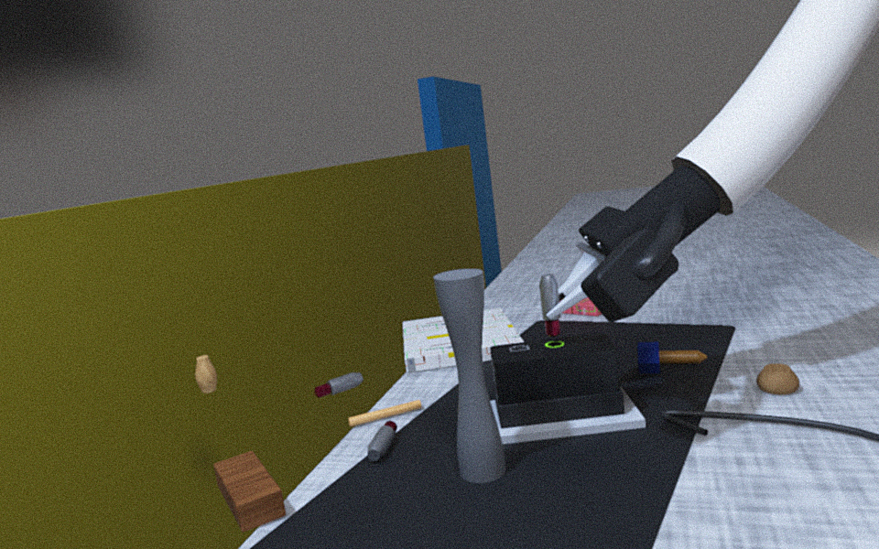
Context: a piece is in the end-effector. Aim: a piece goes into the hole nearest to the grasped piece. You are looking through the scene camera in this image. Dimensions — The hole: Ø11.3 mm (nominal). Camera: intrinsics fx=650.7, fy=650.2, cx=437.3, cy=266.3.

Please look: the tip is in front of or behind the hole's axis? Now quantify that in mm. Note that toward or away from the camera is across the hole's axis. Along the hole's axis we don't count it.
Can't tell exactly from this view: somewhere between 5.0 mm in front and 5.0 mm behind. I'd look again from closer, or from another side.
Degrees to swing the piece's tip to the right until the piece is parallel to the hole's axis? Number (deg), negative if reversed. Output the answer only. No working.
0
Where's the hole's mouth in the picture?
(554, 344)
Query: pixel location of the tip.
(553, 335)
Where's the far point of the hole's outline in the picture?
(554, 341)
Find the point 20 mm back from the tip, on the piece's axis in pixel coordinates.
(551, 309)
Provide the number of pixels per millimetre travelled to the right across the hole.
1.3
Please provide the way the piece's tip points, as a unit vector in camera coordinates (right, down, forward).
[0.13, 0.97, 0.18]
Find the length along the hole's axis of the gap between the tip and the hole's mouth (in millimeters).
7.2 mm
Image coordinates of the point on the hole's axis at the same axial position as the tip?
(553, 335)
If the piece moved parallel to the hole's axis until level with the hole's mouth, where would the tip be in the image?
(554, 344)
